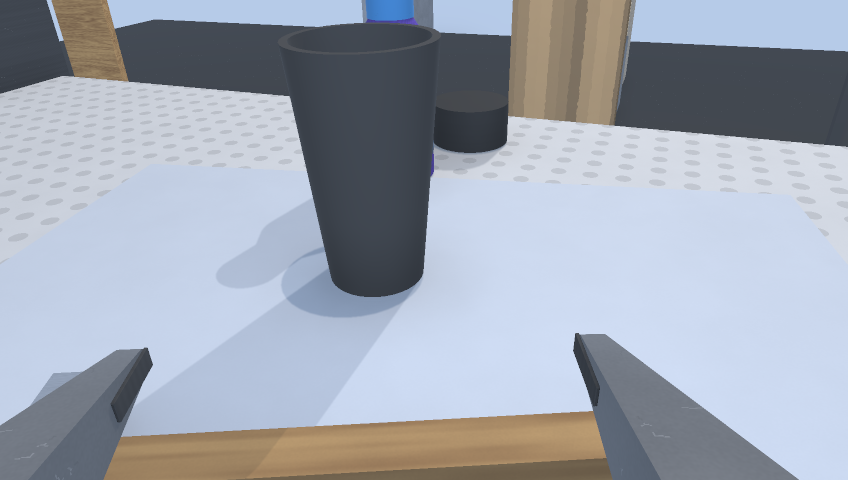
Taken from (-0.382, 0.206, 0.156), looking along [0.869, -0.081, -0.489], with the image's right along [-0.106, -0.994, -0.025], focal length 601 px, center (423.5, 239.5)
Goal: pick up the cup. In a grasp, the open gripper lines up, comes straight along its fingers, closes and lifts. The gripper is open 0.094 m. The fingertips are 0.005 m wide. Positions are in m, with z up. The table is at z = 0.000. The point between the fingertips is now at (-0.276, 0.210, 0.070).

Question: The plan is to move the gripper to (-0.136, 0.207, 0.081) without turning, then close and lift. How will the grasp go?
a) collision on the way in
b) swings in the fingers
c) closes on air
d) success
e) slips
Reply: d

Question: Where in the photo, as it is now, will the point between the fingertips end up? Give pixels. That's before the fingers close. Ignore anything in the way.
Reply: (363, 111)

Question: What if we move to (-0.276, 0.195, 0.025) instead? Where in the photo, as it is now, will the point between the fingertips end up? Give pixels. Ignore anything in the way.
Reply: (433, 479)

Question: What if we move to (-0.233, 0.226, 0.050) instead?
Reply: (311, 314)

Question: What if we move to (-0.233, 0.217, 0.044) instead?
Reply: (343, 327)

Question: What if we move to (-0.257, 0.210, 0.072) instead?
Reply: (360, 294)

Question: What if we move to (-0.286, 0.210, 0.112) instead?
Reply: (346, 198)
